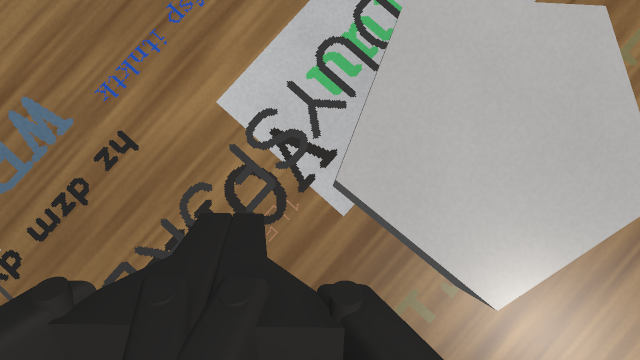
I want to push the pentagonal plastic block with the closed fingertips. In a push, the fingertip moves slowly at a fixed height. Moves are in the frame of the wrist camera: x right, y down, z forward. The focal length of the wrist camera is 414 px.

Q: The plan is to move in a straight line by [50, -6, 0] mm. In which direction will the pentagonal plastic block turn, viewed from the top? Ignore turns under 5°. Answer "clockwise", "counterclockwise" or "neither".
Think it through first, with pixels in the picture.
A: The push goes from [237, 257] to [487, 229].
In the picture, it goes mostly right.
The center of mass is at [479, 144].
The push's line passes below the center of mass.
Pushing right, below the center of mass, turns it counterclockwise.
Answer: counterclockwise
